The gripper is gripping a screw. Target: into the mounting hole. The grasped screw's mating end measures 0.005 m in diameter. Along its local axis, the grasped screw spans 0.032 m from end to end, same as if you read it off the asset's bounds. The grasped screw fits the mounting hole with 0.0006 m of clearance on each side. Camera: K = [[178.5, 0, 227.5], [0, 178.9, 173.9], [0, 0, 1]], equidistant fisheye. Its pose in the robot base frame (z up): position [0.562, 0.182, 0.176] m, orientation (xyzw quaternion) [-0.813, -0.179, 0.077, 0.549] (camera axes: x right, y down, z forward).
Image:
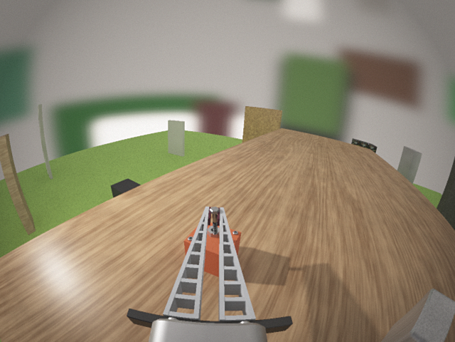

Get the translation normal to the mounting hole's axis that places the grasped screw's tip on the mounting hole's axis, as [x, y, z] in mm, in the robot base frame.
[-5.4, 7.5, 0.0]
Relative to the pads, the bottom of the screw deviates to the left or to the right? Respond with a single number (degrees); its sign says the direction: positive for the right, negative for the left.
+3
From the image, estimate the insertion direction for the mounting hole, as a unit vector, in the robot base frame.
[0.00, 0.00, -1.00]
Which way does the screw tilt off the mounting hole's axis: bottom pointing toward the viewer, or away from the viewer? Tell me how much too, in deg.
away, 2°
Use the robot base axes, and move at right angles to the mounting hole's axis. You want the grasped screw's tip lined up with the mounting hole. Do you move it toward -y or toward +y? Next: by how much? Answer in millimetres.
+y, 7.5 mm
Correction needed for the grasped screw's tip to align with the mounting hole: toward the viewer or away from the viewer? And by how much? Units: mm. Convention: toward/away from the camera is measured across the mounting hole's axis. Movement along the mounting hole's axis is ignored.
away, 9.1 mm
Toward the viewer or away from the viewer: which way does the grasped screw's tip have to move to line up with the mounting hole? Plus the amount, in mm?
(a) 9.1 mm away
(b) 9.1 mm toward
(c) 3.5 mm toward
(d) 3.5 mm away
a
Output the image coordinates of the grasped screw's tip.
(215, 233)
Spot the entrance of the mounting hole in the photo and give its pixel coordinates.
(213, 229)
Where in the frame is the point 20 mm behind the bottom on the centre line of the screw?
(214, 218)
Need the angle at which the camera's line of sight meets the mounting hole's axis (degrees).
49°
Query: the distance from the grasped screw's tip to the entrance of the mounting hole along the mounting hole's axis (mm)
2.7 mm
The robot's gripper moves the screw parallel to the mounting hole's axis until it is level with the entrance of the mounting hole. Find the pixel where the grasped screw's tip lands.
(215, 235)
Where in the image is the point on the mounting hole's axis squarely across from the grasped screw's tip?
(213, 227)
